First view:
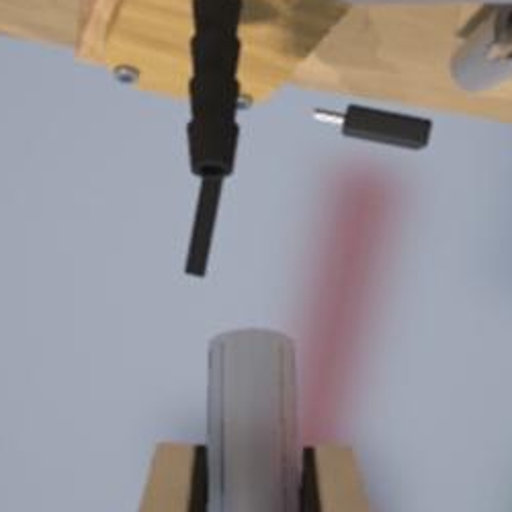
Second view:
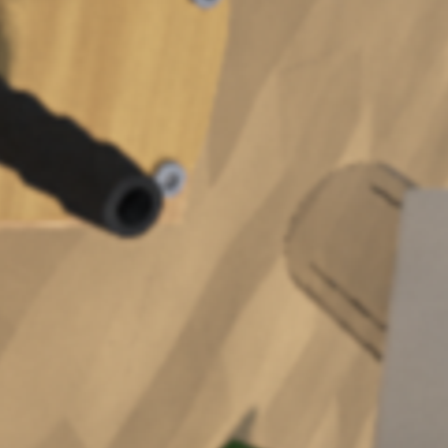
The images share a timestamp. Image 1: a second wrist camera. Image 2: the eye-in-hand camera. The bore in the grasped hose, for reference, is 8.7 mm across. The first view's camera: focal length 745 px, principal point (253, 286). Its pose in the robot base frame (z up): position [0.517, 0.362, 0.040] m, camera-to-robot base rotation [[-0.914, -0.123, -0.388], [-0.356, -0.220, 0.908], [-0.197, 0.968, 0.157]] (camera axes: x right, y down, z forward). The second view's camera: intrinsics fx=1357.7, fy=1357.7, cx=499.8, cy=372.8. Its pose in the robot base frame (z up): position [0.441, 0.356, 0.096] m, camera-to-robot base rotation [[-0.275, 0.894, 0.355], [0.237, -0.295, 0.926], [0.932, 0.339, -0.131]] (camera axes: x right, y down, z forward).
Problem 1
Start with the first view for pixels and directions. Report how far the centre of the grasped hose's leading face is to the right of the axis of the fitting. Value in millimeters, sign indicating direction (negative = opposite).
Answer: 6.5
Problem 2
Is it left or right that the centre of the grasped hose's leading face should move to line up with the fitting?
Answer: left
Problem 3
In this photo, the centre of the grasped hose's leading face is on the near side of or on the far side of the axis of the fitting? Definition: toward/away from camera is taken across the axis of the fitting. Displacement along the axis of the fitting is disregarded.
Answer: far side
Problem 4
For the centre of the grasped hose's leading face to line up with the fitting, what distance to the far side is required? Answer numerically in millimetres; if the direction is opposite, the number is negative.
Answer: -4.9
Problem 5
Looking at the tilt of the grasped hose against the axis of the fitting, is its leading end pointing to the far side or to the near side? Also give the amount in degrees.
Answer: far side, 10 deg
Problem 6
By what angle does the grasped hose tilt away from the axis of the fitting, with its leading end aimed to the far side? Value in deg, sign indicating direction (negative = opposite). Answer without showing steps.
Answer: 10
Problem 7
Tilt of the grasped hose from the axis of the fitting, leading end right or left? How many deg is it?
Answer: left, 1 deg
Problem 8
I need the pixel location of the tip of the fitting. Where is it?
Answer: (211, 170)
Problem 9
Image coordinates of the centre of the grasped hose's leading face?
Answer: (251, 344)
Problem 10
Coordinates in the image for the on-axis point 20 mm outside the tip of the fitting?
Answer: (208, 297)
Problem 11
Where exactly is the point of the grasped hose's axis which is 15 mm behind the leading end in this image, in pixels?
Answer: (252, 443)
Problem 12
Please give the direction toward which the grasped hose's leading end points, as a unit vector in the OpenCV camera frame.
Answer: [-0.01, -0.90, 0.44]
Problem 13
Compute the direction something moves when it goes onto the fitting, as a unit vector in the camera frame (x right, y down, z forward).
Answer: [0.01, -0.96, 0.28]
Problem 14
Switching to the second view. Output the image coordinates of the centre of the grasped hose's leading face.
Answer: (351, 232)
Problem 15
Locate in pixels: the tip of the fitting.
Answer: (135, 207)
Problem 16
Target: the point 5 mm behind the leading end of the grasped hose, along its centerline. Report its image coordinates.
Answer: (383, 259)
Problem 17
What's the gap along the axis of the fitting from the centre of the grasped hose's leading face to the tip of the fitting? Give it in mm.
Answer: 25.7 mm
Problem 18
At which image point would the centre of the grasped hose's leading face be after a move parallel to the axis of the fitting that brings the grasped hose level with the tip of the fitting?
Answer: (169, 127)
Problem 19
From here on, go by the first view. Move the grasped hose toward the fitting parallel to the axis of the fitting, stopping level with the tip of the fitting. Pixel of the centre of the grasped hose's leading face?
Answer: (253, 184)
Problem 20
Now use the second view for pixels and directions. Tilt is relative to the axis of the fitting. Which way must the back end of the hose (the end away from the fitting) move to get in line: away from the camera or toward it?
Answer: Away from the camera
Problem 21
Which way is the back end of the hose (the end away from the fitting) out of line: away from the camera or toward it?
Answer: Toward it
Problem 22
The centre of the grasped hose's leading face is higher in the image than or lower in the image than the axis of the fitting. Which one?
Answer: higher
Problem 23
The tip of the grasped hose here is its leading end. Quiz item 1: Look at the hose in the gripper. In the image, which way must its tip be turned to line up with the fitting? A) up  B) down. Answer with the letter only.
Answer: B
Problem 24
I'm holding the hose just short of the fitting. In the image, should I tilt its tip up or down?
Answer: Down
